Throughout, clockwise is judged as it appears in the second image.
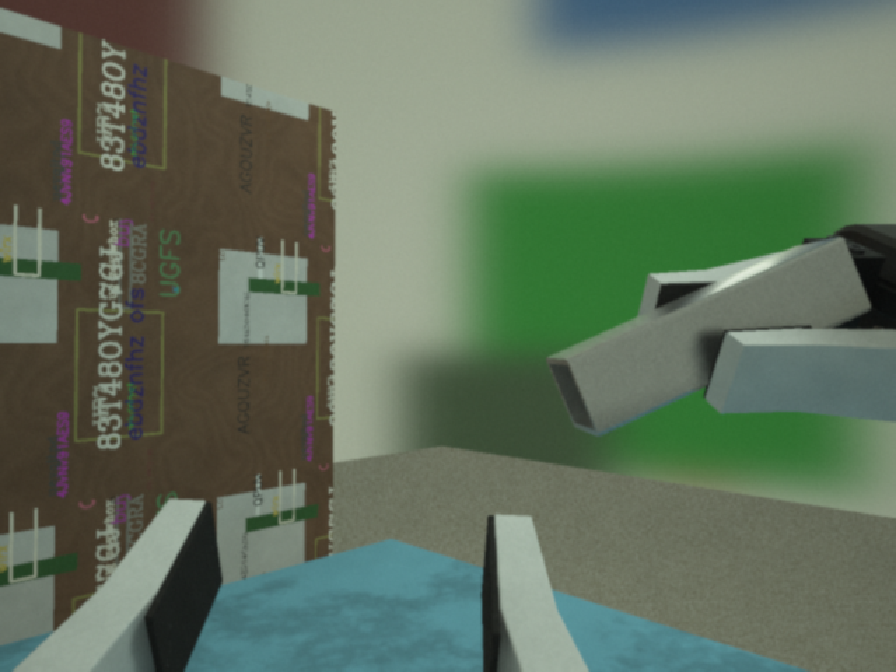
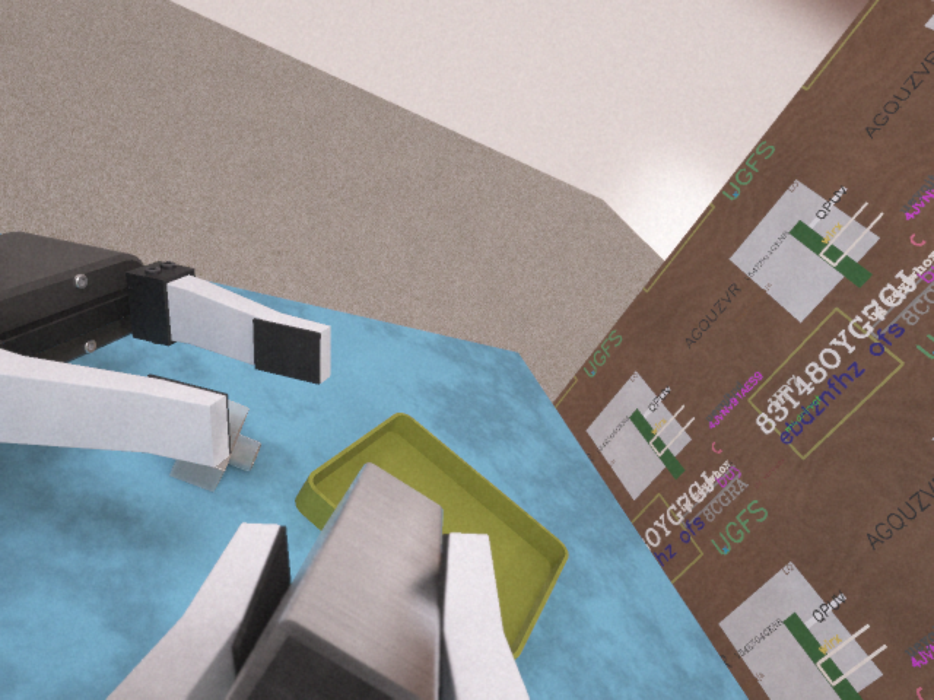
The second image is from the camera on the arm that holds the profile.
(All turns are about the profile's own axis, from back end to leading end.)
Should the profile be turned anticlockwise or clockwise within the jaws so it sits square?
Anticlockwise
